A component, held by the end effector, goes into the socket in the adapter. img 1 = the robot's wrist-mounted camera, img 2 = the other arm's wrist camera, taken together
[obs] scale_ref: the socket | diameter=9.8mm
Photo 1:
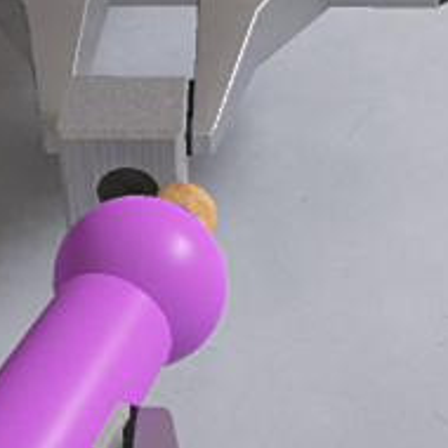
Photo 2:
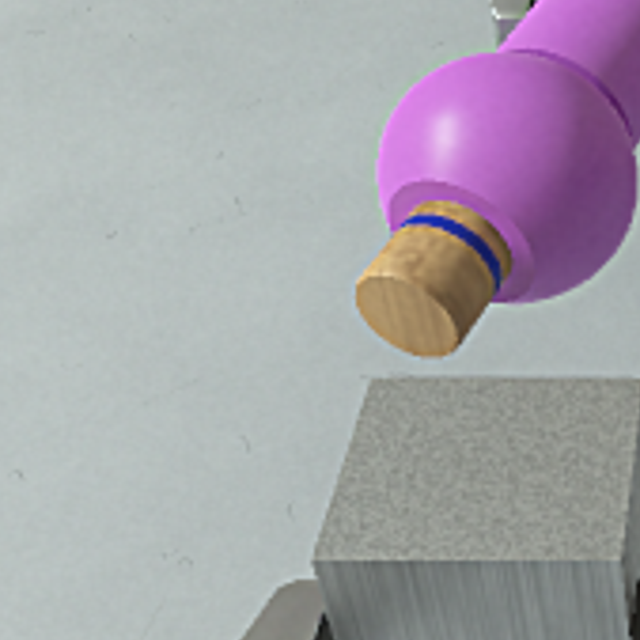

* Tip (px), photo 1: [187, 208]
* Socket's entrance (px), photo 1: [128, 192]
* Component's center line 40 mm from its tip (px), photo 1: [51, 418]
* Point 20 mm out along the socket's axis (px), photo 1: [115, 285]
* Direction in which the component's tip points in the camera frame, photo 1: [0.31, -0.44, 0.84]
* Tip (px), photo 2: [405, 317]
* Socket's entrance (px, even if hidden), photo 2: [515, 475]
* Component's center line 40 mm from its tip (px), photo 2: [623, 22]
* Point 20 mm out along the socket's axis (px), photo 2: [553, 288]
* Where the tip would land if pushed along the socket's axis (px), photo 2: [372, 422]
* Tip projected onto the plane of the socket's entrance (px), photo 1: [189, 163]
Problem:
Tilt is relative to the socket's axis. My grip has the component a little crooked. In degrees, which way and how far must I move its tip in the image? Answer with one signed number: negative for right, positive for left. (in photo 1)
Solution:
19°
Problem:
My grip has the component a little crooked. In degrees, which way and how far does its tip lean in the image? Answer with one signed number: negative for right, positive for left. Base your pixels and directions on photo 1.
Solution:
-19°
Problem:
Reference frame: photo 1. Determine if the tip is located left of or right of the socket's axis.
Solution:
Right
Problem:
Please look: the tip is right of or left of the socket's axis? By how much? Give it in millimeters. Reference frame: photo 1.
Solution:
Right, 8.9 mm
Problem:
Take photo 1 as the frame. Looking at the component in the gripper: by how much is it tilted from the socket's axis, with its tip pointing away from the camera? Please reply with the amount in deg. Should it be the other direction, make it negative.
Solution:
2
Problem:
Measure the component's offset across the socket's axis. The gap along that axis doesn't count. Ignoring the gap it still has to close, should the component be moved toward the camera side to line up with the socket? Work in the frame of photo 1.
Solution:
No
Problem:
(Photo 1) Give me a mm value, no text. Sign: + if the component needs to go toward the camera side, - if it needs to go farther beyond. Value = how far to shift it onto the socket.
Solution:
-6.6
